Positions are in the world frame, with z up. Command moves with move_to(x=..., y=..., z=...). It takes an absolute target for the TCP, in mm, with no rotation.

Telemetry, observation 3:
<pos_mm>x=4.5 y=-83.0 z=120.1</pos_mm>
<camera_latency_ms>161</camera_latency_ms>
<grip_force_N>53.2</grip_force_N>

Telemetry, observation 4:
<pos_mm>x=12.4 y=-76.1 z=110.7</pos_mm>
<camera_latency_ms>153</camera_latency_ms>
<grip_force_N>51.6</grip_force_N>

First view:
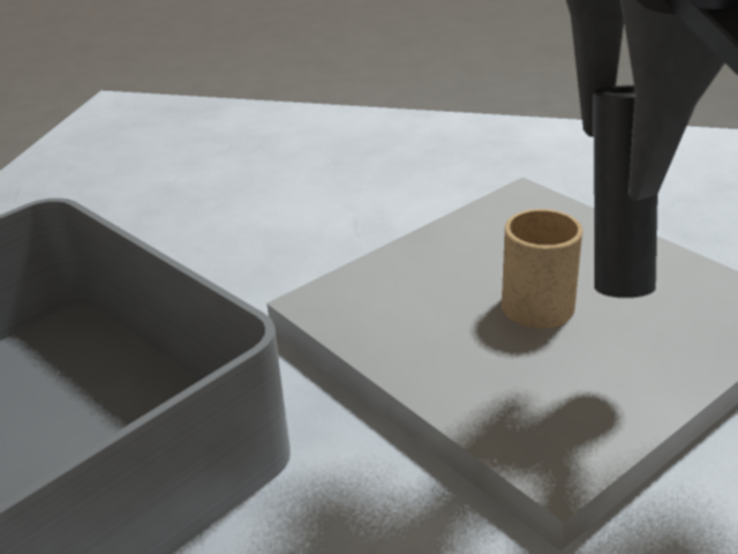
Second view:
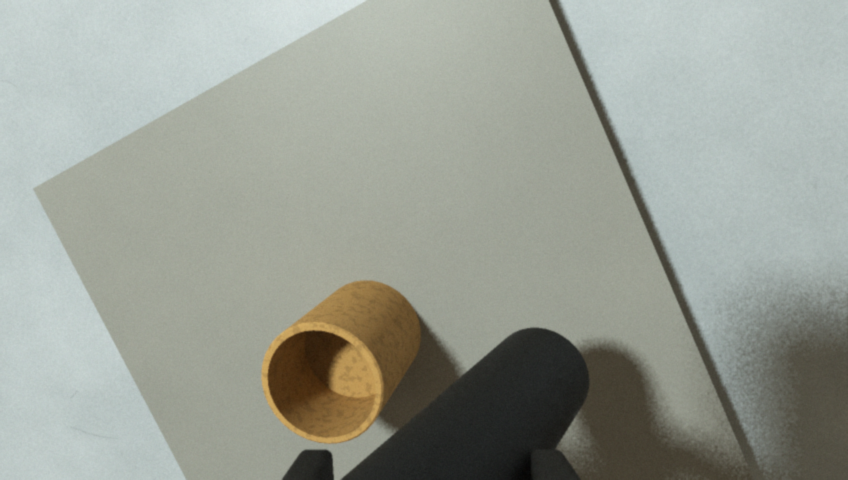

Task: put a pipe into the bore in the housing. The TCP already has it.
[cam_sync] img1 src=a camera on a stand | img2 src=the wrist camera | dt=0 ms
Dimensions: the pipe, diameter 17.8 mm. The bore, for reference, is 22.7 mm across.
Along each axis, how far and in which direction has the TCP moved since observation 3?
x=7.9 y=6.9 z=-9.4

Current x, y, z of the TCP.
x=12.4 y=-76.1 z=110.7

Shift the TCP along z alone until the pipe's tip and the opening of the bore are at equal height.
move_to(x=12.4, y=-76.1, z=108.4)

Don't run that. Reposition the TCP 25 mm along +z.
move_to(x=12.4, y=-76.1, z=135.7)
